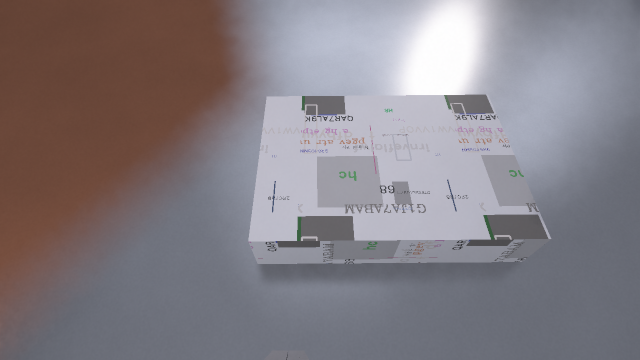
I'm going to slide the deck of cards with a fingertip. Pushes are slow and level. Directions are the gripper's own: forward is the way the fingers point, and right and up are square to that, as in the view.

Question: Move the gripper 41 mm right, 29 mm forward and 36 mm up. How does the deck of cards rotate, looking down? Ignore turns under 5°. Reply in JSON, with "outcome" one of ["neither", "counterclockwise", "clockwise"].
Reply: {"outcome": "counterclockwise"}
